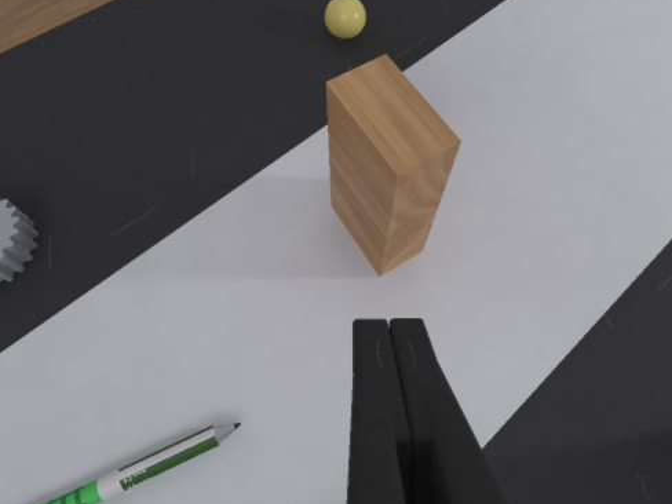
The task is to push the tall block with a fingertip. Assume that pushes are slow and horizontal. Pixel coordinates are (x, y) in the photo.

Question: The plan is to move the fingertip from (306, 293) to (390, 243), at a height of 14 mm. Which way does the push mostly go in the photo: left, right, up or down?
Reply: right

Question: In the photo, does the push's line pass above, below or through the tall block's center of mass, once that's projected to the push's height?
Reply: Below it

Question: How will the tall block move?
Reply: It slides, and turns counterclockwise by about 35° (seen from above).
